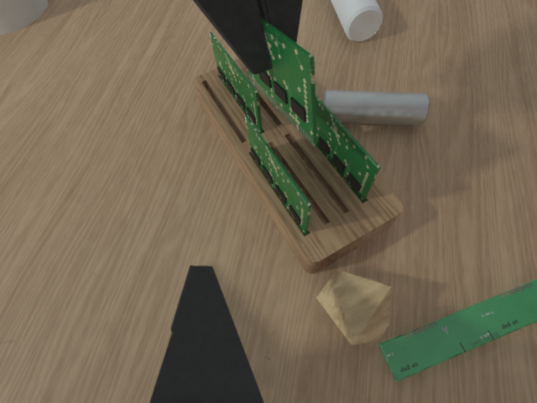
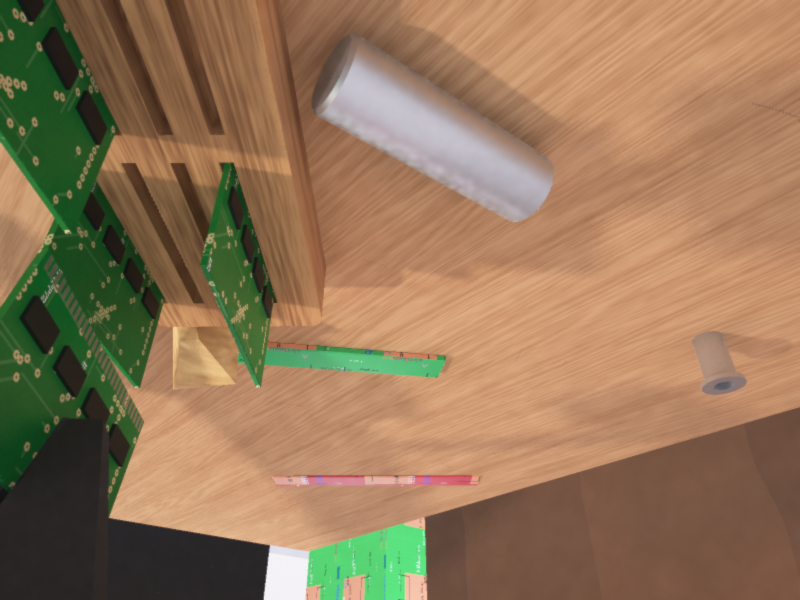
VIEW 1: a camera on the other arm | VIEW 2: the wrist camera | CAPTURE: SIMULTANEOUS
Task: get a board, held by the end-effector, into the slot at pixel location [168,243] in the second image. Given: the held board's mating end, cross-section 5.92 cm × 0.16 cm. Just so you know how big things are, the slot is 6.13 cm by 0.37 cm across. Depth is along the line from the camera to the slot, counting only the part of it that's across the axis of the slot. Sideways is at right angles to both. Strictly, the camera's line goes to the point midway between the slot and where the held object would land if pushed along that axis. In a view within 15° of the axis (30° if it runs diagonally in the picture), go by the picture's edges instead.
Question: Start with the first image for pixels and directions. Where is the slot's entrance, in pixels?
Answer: [296, 180]

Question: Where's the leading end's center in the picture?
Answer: [279, 109]

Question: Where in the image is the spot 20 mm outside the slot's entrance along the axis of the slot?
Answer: [296, 159]

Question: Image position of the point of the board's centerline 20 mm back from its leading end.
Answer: [273, 68]

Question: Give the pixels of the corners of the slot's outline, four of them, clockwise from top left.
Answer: [266, 144], [271, 141], [330, 221], [324, 225]

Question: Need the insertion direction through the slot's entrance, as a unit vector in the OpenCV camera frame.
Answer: [0.06, 0.46, 0.89]

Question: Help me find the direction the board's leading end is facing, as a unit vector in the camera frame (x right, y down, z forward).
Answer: [0.15, 0.58, 0.80]

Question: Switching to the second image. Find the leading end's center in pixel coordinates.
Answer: [100, 348]

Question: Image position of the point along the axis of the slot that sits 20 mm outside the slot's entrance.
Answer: [152, 299]

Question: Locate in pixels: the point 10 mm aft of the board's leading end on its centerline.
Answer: [83, 383]

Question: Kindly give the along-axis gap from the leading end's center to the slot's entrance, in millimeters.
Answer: 43.5

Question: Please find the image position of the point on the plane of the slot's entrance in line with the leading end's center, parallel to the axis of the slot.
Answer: [147, 209]

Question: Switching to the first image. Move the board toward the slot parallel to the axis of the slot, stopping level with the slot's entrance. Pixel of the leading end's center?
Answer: [281, 162]

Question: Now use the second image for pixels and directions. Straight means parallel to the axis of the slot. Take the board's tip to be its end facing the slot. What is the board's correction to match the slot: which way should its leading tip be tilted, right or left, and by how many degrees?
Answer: Left, 5 degrees

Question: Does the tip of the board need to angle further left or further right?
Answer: Further left

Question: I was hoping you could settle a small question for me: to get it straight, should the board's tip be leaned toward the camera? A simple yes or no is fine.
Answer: Yes

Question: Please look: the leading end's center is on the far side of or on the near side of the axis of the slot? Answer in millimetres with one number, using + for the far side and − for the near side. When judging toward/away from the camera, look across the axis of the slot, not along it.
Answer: -12.0

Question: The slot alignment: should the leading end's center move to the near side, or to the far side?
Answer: Far side
